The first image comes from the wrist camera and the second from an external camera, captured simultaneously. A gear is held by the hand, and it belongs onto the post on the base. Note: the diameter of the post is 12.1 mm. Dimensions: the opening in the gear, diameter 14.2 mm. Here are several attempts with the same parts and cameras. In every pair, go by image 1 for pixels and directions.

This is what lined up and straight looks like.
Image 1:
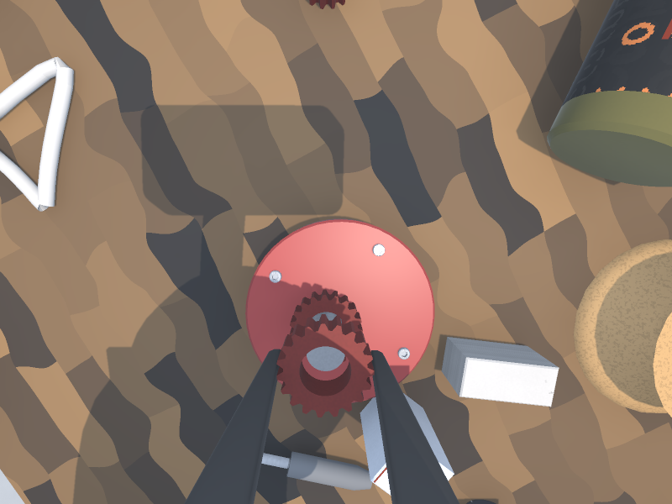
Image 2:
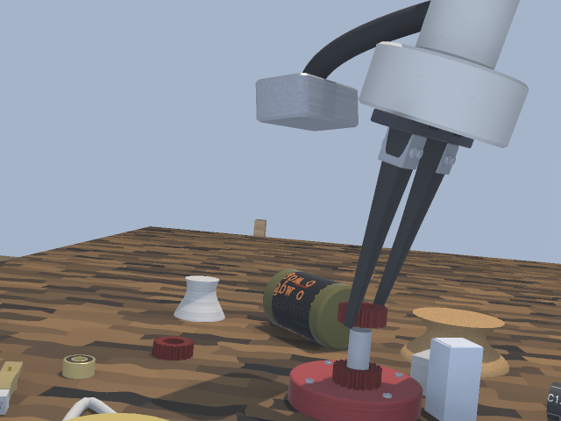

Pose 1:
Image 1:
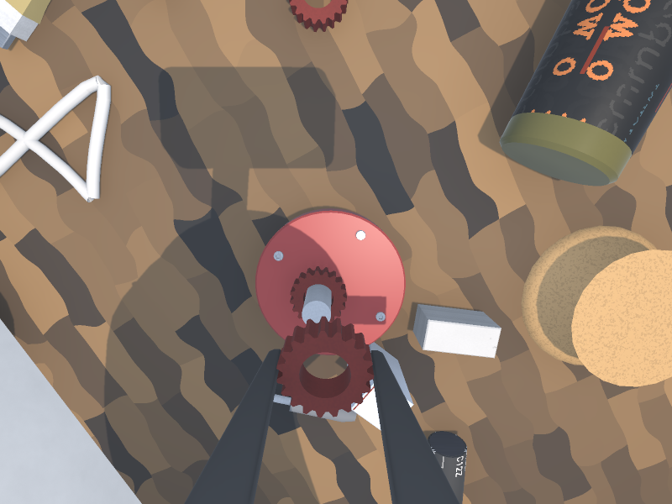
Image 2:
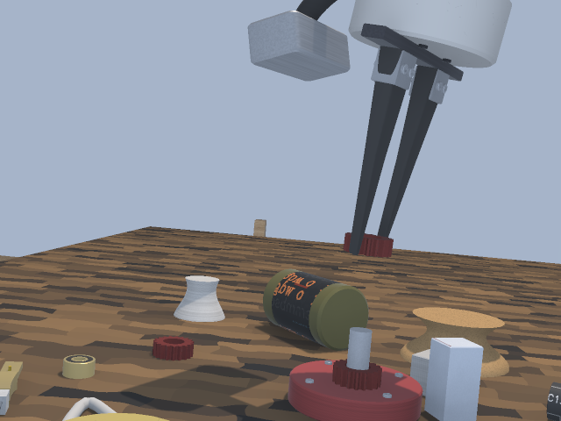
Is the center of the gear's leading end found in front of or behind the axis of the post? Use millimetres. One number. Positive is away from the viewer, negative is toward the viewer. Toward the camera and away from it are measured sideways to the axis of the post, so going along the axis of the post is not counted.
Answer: -3
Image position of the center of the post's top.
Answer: (316, 314)
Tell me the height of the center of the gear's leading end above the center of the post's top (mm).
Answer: 42 mm
